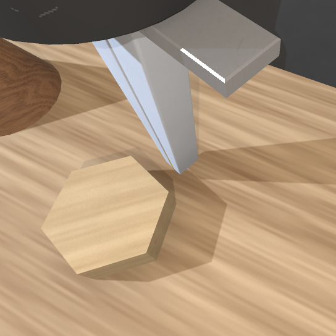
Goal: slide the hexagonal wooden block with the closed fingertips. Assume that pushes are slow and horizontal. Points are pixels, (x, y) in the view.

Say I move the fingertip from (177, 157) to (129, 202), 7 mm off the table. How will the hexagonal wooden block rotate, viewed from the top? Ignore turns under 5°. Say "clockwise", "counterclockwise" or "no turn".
no turn
